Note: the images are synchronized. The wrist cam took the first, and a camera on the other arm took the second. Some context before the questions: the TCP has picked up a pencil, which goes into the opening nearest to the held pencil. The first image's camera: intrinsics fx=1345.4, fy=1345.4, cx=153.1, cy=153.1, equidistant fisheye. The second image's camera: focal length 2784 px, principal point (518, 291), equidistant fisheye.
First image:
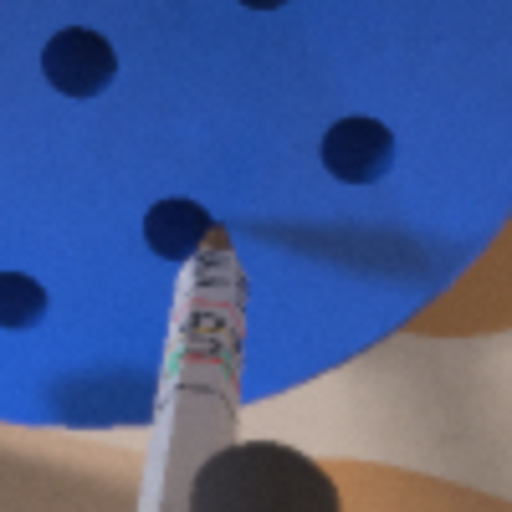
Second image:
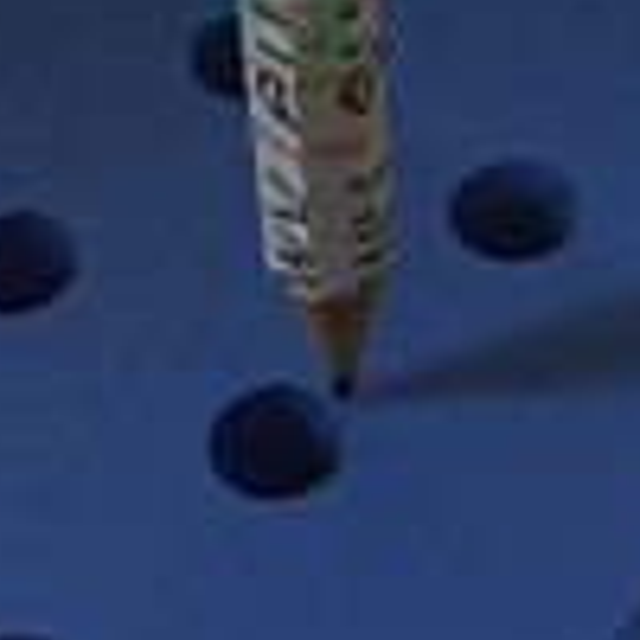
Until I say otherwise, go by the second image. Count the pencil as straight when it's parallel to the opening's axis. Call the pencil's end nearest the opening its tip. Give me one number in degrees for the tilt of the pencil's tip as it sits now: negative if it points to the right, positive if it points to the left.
+2°
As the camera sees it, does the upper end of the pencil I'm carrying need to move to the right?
No
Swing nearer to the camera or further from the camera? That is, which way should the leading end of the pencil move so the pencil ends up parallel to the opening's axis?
Further
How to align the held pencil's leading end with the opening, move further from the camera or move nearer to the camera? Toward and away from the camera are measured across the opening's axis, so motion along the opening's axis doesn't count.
Nearer
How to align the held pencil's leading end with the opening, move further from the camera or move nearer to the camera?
Nearer
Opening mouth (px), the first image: (179, 229)
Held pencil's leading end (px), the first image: (220, 223)
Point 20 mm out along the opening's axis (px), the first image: (154, 323)
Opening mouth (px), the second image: (277, 441)
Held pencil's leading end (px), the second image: (343, 400)
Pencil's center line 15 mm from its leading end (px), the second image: (328, 228)
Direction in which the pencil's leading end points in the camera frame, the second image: [0.01, 0.66, 0.75]
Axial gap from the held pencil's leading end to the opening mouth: 0 mm
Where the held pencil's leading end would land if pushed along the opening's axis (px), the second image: (344, 401)
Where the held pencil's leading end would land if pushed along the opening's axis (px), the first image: (220, 222)
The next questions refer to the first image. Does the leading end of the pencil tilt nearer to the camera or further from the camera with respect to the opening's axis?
Further
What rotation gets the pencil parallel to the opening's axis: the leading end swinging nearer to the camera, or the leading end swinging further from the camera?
Nearer
